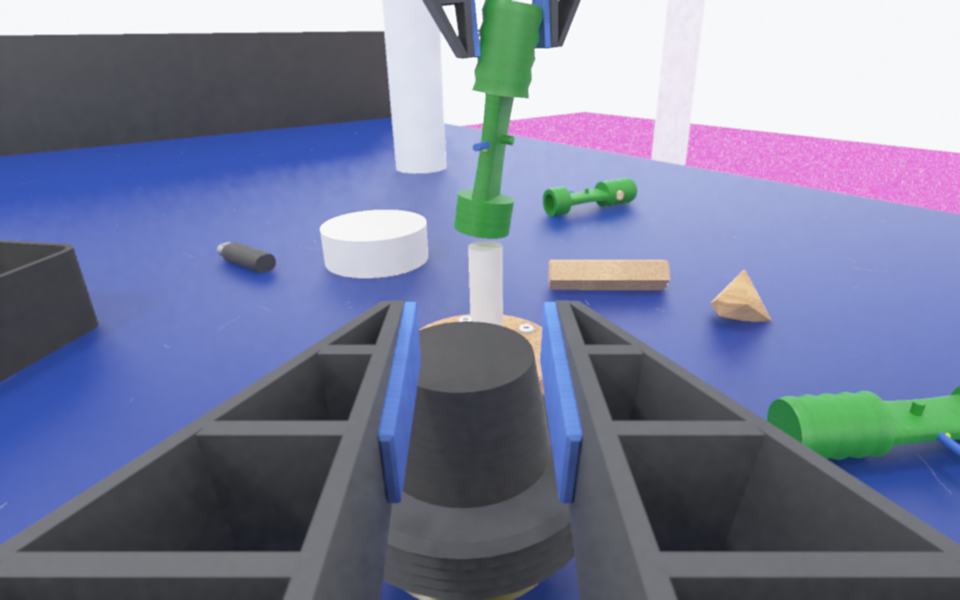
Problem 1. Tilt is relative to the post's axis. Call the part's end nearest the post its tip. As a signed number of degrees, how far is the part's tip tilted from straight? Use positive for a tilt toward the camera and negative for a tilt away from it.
+2°

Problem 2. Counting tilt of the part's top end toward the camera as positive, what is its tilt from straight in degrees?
-2°

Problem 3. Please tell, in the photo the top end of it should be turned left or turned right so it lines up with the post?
left

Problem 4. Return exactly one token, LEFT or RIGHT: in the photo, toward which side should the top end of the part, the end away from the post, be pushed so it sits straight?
LEFT

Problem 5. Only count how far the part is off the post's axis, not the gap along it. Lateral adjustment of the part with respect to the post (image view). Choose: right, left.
Right

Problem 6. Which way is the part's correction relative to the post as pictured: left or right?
Right

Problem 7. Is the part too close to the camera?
No.

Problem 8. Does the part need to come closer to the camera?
Yes.
